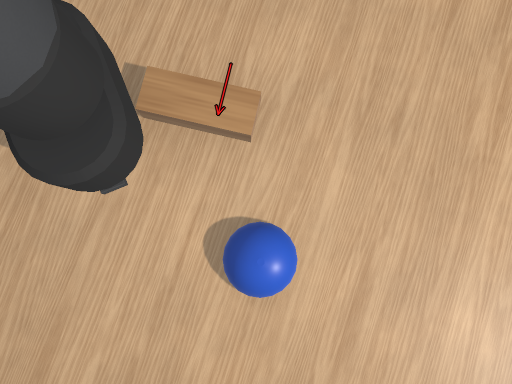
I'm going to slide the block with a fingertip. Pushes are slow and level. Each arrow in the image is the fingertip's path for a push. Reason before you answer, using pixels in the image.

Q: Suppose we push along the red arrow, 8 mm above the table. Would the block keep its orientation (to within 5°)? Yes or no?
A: Center of mass: (200, 105)
Path: (230, 63) to (218, 114)
Looking along the push, its line passes 14 mm left of the center of mass.
Pushing on the left turns it clockwise.
Answer: No
